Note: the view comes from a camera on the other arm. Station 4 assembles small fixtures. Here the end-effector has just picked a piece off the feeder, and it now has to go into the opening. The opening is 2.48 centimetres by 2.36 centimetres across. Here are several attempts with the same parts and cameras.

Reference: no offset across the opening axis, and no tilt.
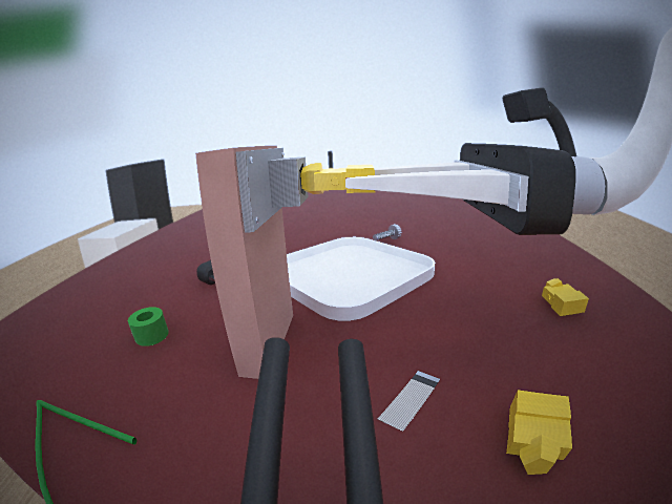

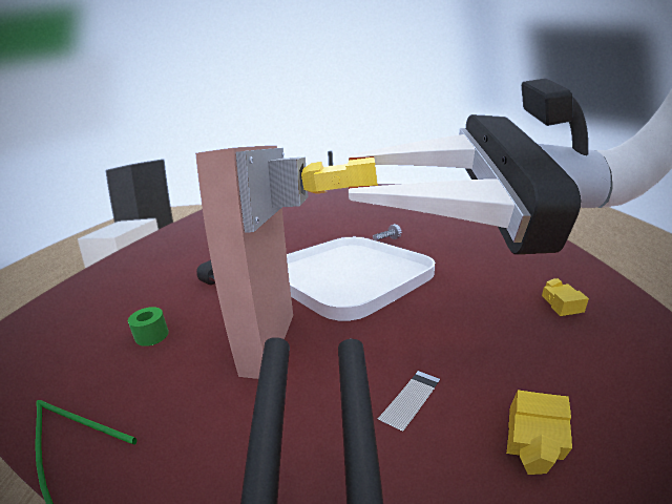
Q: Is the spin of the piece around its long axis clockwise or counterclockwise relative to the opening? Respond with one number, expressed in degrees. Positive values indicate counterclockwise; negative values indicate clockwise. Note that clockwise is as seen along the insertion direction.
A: 3
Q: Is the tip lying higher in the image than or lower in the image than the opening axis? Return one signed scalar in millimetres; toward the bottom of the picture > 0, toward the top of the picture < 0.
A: 0.6
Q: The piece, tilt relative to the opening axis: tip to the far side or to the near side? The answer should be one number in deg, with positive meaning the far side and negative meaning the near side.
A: 3
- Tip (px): (304, 180)
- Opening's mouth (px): (303, 179)
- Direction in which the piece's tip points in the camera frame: [-0.98, 0.10, 0.19]
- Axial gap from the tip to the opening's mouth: 2.0 mm
